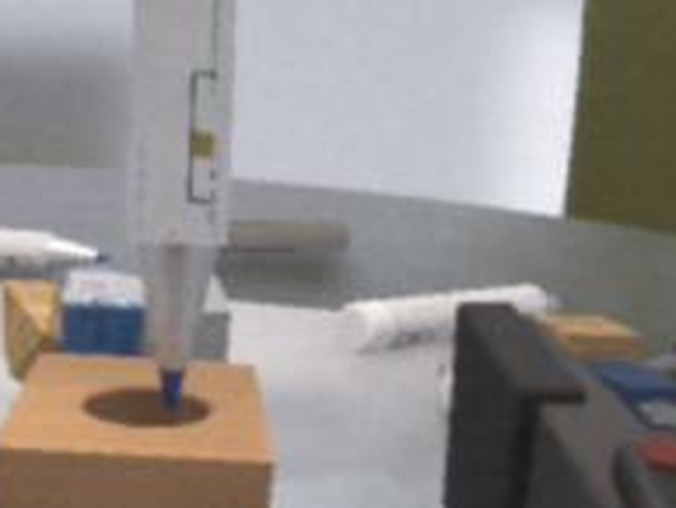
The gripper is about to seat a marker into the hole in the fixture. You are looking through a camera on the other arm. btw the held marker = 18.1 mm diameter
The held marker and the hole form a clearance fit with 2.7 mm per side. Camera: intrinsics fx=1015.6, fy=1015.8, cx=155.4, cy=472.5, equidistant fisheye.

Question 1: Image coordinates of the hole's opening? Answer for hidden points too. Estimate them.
[146, 405]

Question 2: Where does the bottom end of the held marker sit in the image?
[170, 409]

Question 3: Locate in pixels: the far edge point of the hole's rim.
[148, 385]

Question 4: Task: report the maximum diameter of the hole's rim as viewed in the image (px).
127

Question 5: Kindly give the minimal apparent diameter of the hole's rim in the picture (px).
40

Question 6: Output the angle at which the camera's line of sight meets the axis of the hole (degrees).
71

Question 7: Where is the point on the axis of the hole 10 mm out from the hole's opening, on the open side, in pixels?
[148, 352]

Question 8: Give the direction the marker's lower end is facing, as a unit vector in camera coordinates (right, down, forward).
[-0.03, 0.97, 0.26]

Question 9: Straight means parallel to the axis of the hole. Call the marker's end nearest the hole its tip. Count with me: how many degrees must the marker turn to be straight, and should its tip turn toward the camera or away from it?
8 degrees, away from the camera.

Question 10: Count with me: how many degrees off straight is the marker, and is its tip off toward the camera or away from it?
8 degrees, toward the camera.

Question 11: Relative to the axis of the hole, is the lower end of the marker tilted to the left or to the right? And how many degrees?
1 deg right
